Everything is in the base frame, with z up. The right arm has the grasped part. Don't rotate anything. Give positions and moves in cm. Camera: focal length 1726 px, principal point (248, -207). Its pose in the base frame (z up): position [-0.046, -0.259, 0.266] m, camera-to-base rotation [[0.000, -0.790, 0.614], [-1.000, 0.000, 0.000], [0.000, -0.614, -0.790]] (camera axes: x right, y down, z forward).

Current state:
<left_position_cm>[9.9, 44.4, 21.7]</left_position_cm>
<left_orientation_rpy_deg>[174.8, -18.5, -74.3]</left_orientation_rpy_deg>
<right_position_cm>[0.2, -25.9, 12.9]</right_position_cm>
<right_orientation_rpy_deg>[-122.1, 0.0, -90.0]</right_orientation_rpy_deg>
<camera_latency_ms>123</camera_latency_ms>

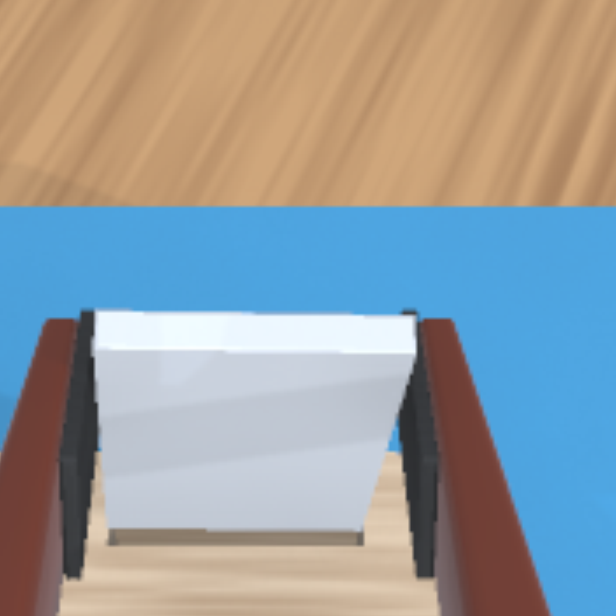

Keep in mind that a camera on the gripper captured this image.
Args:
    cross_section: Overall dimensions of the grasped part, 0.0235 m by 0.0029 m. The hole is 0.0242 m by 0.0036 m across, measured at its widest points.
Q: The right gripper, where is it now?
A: [0.2, -25.9, 12.9]
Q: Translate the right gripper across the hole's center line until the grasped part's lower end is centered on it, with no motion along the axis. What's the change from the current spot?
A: [0.0, 0.0, 0.0]
